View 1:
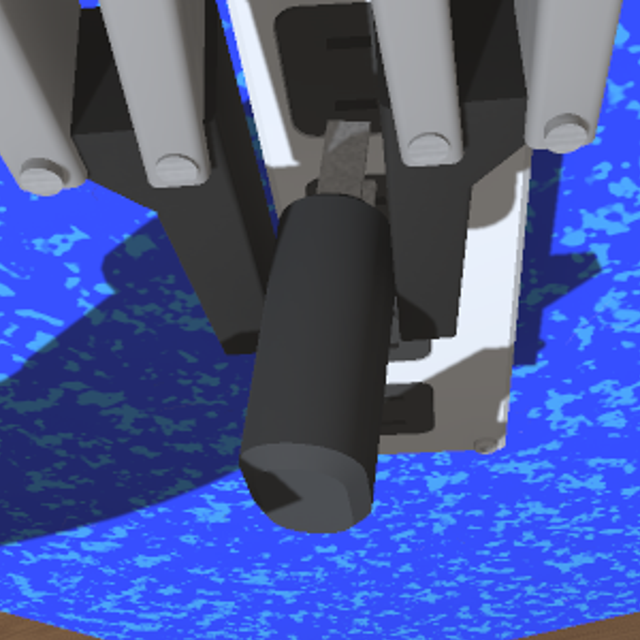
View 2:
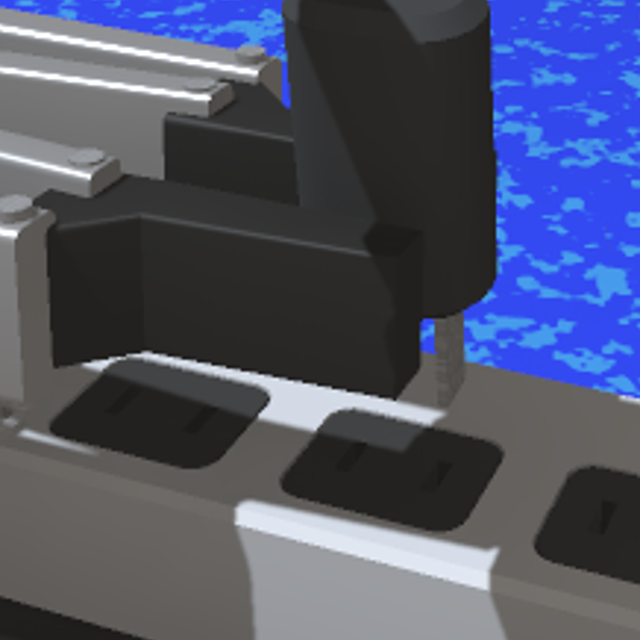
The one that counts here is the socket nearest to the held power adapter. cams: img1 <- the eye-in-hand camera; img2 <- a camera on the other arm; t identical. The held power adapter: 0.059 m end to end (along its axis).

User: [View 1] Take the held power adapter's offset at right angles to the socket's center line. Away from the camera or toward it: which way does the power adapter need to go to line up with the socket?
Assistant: toward
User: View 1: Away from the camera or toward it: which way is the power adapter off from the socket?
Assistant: away
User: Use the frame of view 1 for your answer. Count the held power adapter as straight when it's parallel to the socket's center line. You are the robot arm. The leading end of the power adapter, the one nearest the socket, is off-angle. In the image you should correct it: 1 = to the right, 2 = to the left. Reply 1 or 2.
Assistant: 2
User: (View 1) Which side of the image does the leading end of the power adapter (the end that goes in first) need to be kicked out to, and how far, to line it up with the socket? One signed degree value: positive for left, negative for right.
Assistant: 7°
